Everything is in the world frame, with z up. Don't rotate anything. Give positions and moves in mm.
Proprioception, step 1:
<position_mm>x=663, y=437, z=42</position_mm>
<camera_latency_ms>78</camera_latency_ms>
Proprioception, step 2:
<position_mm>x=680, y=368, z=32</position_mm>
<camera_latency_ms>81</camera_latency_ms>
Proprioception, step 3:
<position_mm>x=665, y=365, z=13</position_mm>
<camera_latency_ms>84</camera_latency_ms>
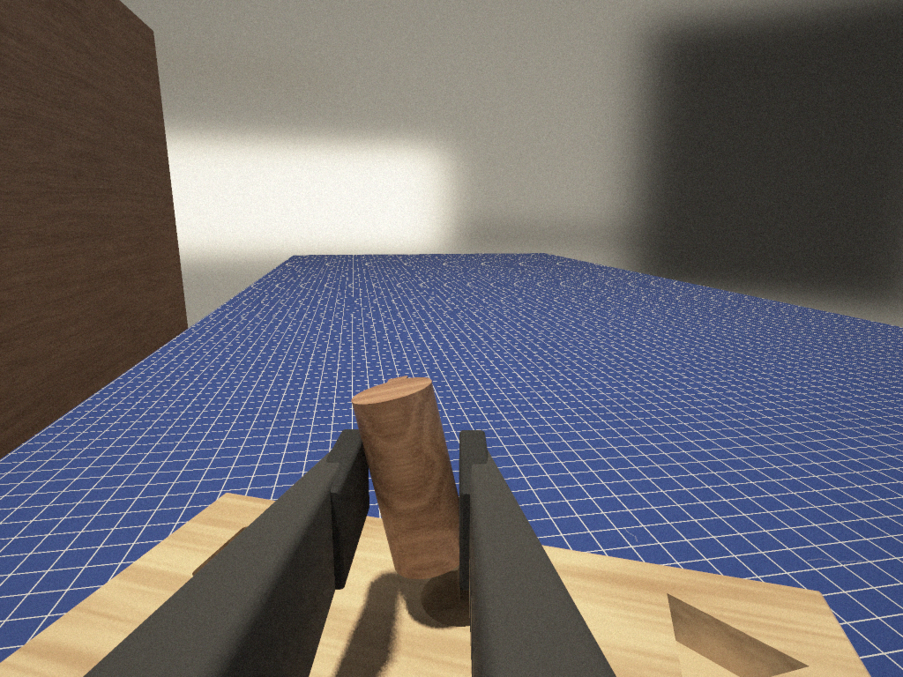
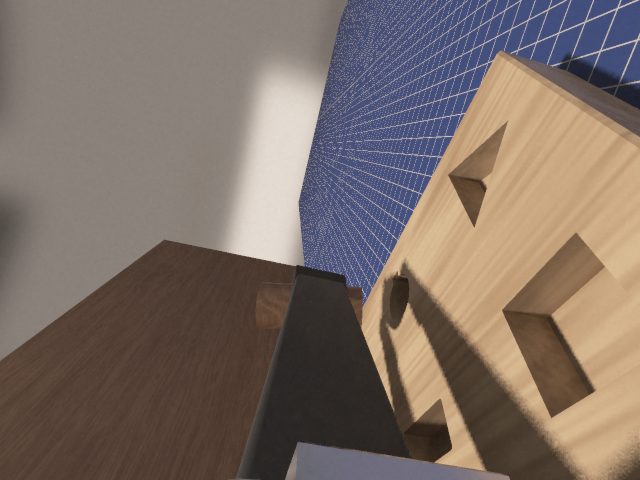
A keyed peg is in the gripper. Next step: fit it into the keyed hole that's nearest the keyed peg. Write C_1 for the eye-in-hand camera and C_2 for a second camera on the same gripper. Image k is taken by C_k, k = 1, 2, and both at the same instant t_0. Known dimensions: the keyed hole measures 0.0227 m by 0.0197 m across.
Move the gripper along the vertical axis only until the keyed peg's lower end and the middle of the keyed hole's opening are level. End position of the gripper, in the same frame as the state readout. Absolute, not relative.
x=665, y=365, z=-2
